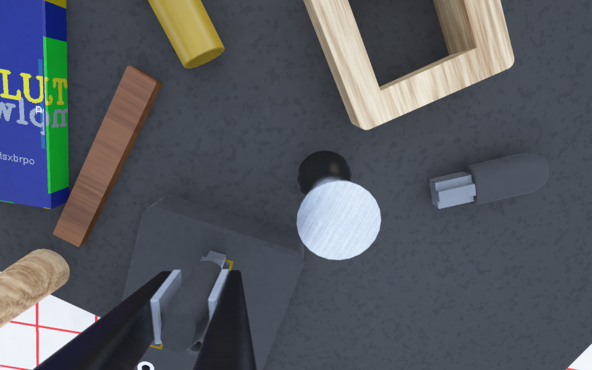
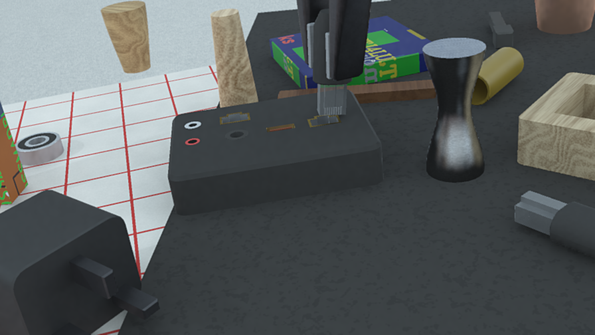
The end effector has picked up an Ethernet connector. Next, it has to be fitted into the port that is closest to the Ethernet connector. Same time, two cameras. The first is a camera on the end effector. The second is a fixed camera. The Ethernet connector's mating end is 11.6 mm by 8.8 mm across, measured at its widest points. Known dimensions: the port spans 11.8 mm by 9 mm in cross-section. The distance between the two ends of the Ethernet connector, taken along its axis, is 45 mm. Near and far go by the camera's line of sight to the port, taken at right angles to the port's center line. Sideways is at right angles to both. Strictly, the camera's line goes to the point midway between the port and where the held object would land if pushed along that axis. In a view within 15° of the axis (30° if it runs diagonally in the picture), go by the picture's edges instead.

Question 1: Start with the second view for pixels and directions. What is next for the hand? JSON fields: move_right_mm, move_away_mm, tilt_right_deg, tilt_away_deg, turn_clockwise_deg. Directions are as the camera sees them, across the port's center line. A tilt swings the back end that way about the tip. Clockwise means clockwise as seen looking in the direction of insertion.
{"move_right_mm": -3.5, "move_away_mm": -2.8, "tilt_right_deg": -7, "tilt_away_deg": -1, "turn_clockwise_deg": 0}
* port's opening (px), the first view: (218, 272)
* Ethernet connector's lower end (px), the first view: (214, 265)
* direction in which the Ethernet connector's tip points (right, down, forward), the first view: [-0.05, -0.16, 0.99]
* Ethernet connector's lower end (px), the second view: (331, 112)
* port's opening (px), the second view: (324, 121)
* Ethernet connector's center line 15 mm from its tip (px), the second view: (332, 80)
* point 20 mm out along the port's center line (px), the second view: (319, 78)
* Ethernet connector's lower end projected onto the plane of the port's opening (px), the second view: (331, 117)
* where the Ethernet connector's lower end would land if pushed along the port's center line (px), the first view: (215, 262)
